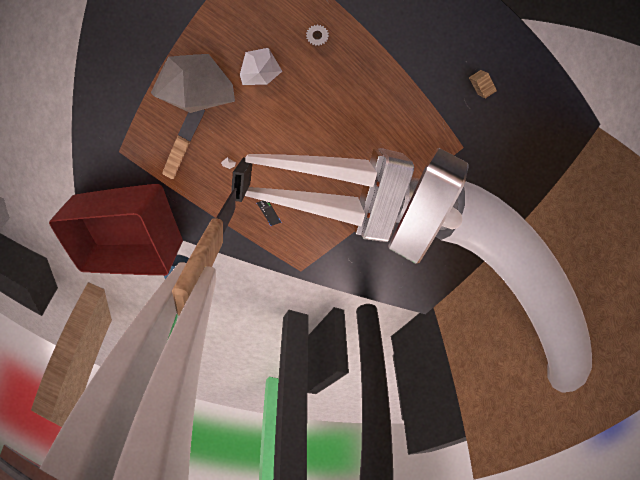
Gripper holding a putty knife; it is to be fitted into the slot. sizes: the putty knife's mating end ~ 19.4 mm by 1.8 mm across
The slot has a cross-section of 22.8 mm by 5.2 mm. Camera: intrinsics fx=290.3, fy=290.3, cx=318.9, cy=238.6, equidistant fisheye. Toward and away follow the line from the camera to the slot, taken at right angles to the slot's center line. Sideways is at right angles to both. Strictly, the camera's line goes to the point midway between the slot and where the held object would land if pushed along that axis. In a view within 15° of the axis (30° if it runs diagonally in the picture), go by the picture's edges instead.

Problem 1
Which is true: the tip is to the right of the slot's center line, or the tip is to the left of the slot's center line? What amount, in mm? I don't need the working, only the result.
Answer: right, 3 mm
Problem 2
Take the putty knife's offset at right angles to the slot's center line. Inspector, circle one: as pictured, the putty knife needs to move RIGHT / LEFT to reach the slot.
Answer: Left
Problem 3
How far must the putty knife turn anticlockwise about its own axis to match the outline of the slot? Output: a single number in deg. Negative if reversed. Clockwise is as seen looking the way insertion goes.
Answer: -1
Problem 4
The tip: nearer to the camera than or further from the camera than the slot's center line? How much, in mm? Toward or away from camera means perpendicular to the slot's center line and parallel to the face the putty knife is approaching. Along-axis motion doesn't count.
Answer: nearer, 3 mm
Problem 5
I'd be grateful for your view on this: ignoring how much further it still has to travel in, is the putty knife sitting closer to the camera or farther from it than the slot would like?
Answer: closer
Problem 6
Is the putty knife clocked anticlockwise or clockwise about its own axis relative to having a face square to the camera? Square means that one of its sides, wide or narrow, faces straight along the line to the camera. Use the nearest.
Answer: anticlockwise
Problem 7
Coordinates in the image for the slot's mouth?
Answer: (237, 187)
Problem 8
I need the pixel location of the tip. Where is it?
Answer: (235, 198)
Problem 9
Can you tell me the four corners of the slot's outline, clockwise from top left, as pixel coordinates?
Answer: (235, 174), (241, 175), (239, 199), (233, 198)
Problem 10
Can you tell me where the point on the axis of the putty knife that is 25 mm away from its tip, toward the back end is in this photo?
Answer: (227, 212)
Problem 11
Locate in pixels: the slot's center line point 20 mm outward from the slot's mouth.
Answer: (231, 196)
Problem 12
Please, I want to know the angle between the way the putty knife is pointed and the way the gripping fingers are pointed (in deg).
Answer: 1 deg
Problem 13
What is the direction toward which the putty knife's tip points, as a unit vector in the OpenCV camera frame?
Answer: [-0.02, -0.54, 0.84]
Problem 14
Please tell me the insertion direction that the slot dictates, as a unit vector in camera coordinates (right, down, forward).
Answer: [-0.03, -0.54, 0.84]
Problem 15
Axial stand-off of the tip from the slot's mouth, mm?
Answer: 24 mm
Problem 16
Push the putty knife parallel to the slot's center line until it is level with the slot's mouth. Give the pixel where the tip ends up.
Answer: (241, 186)
